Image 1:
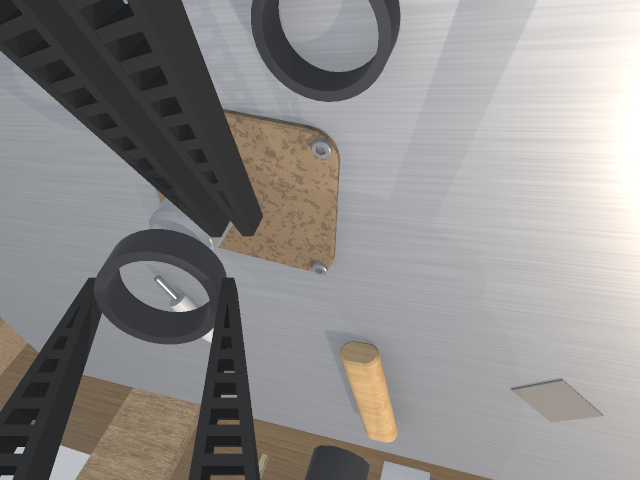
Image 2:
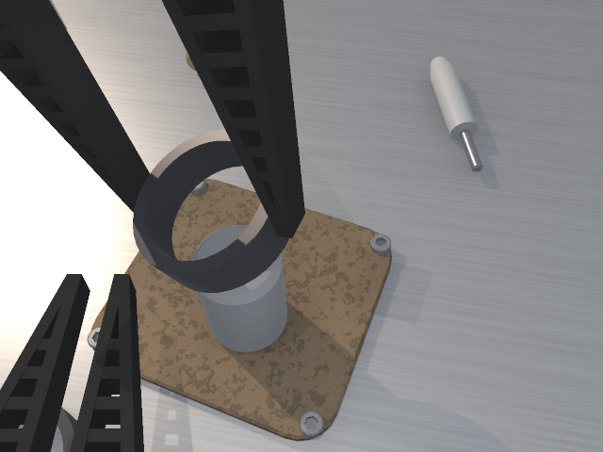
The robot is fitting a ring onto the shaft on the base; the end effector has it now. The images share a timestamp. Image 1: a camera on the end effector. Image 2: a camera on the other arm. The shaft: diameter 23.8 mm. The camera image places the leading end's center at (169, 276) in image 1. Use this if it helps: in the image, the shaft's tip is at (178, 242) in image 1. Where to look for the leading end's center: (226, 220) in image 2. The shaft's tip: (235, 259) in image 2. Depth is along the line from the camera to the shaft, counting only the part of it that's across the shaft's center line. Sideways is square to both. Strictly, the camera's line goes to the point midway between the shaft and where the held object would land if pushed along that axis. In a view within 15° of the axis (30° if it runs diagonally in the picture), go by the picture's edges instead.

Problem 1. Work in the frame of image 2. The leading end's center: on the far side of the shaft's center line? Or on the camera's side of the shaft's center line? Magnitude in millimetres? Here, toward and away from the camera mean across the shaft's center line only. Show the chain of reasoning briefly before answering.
Image 2: leading end at (226, 220), shaft at (235, 259)
Image 1: leading end at (169, 276), shaft at (178, 242)
Let g be the gap along the axis, d the offset away from image 2's camera, and s the offset to the right in image 2
s ≈ 0.0 mm
In image 2 it looks 9.7 mm out along the axis: 0.51 g + 0.86 d = 9.7
In image 1 it looks 10.7 mm out along the axis: 0.85 g + 0.18 d + 0.5 s = 10.7
Solving: g = 11.7 mm, d = 4.4 mm
=> 4.4 mm to the far side
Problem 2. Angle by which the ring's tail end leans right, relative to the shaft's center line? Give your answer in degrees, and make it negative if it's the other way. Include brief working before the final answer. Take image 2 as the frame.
Leading end at (226, 220)
10 mm back along its center line: (205, 201)
If it were straight, that would be at (221, 196)
The difference has a component of 16.1 px left
At about 4.41 px/mm, that's 16.1 / 4.41 = 3.7 mm
Its tail end leans asin(3.7 / 10) = 22° that way, so its leading end points right
=> -22
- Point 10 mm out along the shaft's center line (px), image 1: (162, 264)
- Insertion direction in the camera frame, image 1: [0.31, -0.70, 0.65]
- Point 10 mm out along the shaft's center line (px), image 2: (230, 239)
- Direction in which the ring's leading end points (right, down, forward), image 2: [0.37, 0.43, 0.82]
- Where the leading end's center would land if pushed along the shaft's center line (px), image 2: (232, 245)
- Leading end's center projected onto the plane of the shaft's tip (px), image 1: (187, 250)
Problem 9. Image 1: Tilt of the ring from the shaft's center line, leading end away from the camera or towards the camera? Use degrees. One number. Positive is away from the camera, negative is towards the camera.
+20
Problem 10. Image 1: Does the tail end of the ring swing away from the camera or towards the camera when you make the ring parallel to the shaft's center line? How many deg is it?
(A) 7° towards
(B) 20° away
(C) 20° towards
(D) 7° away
B
